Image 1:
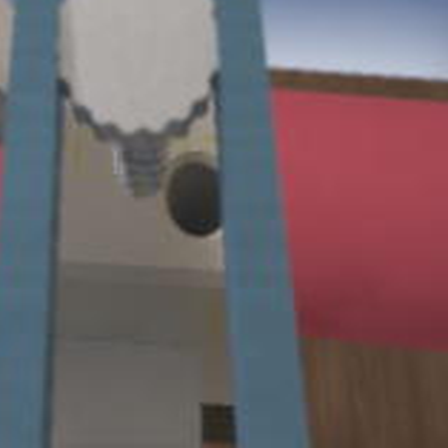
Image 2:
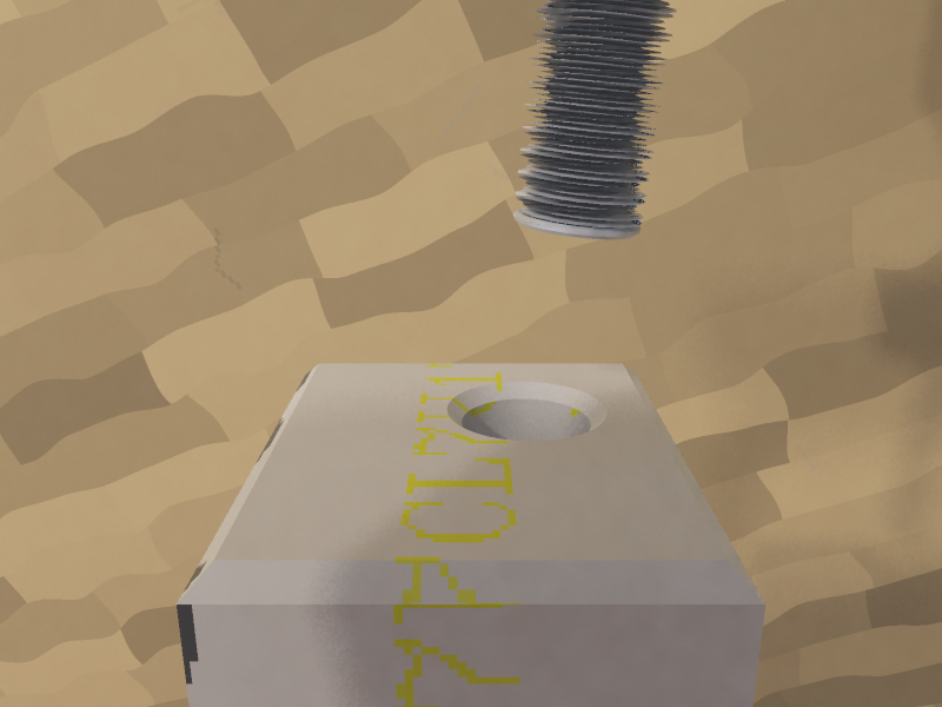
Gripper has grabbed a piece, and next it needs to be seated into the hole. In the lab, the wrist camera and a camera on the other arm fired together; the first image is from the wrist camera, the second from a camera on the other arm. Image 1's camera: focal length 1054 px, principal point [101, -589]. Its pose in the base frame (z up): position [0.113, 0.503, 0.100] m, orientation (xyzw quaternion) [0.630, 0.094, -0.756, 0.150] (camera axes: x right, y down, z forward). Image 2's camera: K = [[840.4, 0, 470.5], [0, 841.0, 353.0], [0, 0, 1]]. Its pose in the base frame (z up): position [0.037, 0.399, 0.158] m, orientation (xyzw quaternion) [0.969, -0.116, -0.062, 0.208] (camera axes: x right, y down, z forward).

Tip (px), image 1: [142, 167]
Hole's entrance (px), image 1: [197, 195]
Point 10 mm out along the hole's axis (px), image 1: [200, 158]
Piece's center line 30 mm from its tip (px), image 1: [138, 64]
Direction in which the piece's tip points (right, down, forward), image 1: [0.04, 0.77, 0.64]
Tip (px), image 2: [576, 227]
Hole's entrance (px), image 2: [526, 408]
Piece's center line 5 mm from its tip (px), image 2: [591, 113]
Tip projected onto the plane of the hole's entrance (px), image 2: [567, 455]
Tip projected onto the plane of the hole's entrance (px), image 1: [143, 209]

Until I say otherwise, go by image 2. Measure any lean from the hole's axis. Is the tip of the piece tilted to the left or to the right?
The tip is tilted to the left.

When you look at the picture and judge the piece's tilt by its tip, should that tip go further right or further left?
The tip should go further right.

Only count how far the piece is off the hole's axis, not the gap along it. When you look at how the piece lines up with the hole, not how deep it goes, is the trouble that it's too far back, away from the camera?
No

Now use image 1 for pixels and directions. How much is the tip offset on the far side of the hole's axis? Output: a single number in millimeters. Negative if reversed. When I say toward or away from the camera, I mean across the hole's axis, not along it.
-1.8

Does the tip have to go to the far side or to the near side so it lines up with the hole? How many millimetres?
Far side, 1.8 mm
